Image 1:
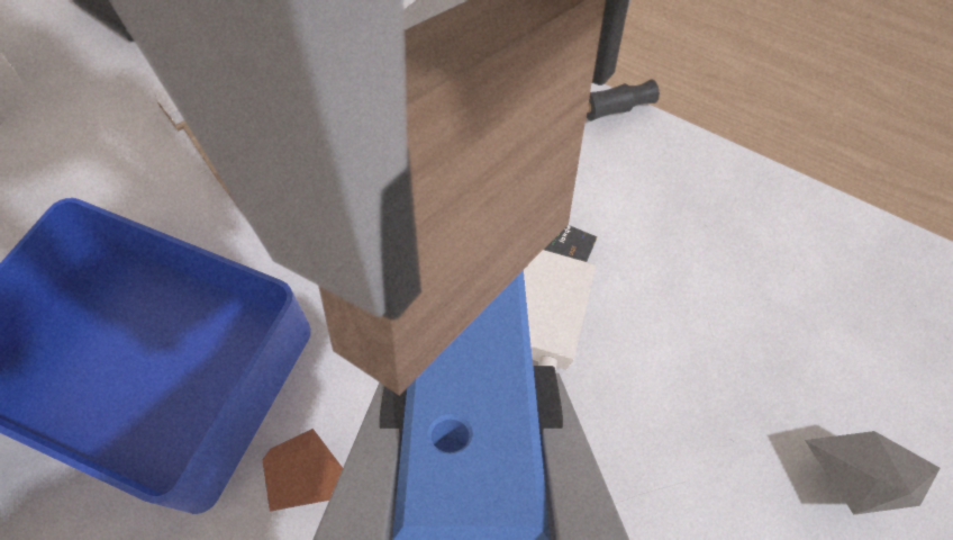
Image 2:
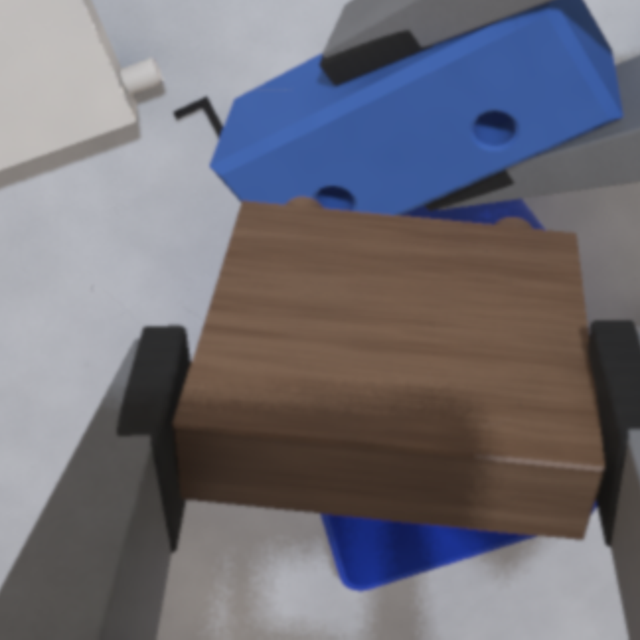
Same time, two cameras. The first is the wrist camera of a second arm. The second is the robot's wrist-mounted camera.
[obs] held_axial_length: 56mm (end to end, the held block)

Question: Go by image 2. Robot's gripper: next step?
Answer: Turn the held block 36° counterclockwise, as seen from its back end. Move the held block 3.9 mm farther from the camera. Then slide it straight in.
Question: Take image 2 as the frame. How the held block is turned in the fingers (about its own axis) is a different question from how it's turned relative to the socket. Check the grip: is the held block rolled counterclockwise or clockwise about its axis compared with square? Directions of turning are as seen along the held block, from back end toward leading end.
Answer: Clockwise
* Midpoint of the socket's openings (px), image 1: (452, 364)
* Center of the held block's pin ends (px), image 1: (463, 309)
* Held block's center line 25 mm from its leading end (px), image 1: (464, 211)
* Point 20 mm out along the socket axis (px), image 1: (450, 302)
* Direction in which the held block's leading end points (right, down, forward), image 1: [-0.02, 0.73, 0.69]
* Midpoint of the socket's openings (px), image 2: (411, 168)
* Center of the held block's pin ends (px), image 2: (408, 221)
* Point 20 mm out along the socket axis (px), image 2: (403, 236)
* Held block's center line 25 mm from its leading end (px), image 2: (399, 321)
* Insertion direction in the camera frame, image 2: [0.08, -0.59, 0.80]
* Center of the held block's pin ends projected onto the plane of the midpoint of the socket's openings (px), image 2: (415, 152)
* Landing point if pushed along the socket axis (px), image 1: (464, 374)
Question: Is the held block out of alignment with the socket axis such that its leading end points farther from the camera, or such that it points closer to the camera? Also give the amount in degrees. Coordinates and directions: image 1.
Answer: 2° farther
